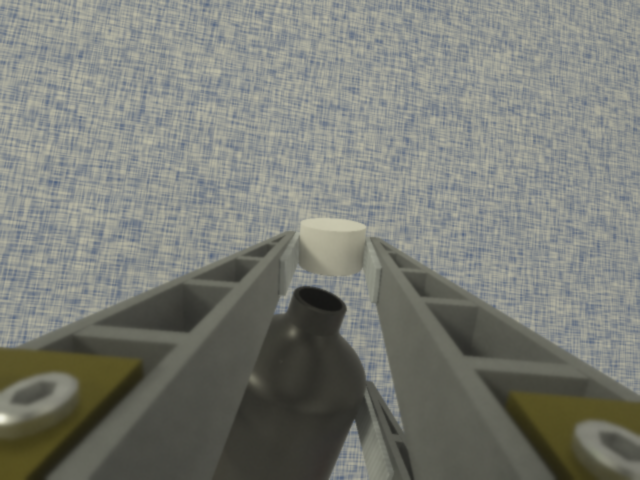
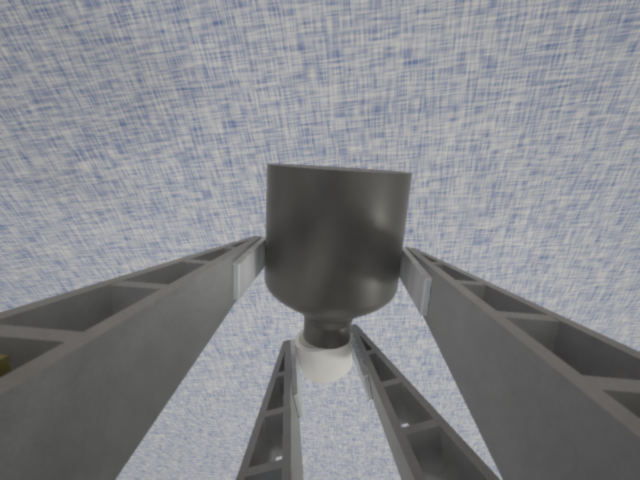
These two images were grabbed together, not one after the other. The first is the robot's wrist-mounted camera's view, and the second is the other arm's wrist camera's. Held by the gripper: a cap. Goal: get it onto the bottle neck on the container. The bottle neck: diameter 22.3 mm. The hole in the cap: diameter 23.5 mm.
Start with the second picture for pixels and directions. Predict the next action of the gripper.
Swing the cap's back end 15 degrees to the left, pivoting on its leading end. Shift the cap 3.1 mm to the right and 16.4 mm toward the viewer. Then guide it straight on.
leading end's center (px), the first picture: (330, 265)
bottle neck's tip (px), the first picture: (320, 298)
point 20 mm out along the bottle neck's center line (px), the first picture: (337, 252)
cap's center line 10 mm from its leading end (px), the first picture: (331, 243)
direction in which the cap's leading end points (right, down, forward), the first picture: [-0.06, 0.97, 0.24]
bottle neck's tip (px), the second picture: (326, 336)
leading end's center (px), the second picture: (320, 335)
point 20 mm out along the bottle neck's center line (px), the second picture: (323, 373)
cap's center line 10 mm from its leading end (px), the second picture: (324, 351)
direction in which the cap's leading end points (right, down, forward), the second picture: [-0.19, -0.95, -0.25]
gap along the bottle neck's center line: 9.4 mm
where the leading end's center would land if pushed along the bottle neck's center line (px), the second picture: (321, 318)
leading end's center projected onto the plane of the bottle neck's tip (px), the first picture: (323, 284)
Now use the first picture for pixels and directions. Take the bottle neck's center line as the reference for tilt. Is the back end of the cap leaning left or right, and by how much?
Left, 15°
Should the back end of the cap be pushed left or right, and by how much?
Right, 15°
